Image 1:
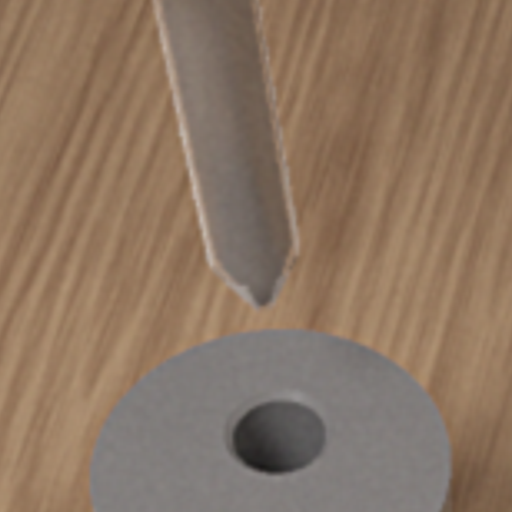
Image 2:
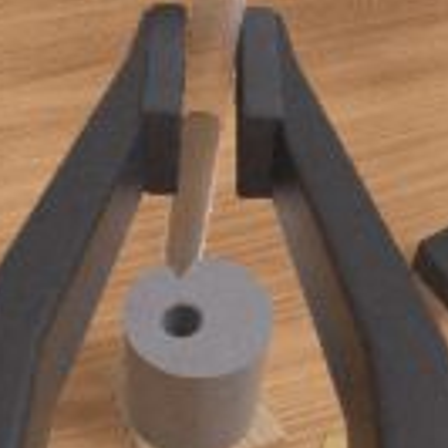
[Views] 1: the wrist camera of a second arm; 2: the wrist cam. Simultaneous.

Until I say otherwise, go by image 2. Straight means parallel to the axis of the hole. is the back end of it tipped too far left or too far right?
right
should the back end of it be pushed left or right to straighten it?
left
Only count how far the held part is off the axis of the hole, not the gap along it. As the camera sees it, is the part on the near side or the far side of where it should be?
the near side
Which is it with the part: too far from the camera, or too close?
Too close to the camera, 0.8 mm.
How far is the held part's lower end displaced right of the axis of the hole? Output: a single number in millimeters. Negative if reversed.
-1.2
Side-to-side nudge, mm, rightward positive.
1.2 mm
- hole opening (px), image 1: (278, 431)
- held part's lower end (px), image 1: (263, 302)
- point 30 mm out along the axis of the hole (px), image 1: (257, 258)
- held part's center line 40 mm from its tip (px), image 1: (215, 50)
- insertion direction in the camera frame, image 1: [0.08, 0.56, 0.83]
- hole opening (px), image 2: (181, 318)
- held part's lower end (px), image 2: (178, 275)
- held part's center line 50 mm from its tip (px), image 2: (199, 139)
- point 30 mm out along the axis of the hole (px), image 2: (184, 252)
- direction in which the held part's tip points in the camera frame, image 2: [-0.06, 0.79, 0.62]
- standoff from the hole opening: 21.2 mm
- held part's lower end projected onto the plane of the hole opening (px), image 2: (176, 321)
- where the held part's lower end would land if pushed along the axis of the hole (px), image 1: (278, 422)
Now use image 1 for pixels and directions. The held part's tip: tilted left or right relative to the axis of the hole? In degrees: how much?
right, 3°
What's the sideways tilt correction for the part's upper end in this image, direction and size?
Right, 3°
